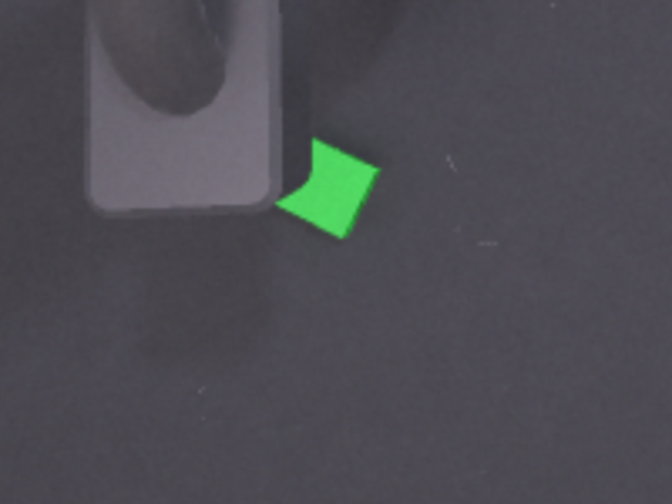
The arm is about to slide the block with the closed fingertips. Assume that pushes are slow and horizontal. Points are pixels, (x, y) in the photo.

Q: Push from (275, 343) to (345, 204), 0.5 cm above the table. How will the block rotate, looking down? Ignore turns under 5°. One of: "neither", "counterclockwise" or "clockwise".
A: counterclockwise
